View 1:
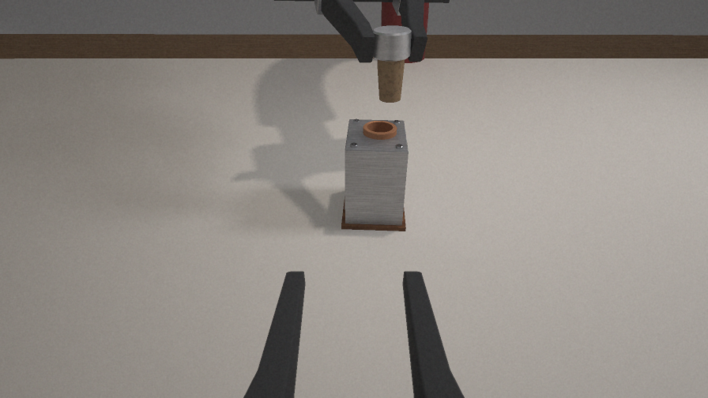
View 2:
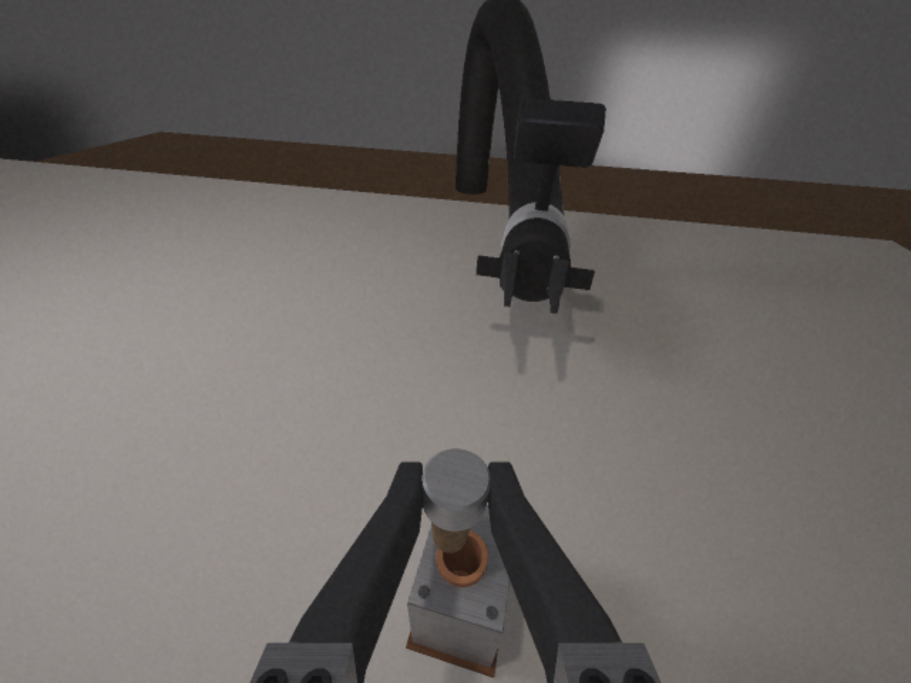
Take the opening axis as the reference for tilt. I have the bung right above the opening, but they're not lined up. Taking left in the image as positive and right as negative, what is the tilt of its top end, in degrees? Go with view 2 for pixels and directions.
-2°
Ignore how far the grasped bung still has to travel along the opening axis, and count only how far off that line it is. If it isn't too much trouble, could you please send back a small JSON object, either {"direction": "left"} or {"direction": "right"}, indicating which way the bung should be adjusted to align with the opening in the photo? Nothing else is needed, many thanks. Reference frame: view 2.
{"direction": "right"}
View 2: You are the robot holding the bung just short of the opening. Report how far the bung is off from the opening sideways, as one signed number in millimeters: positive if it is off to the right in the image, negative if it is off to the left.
-5.9 mm
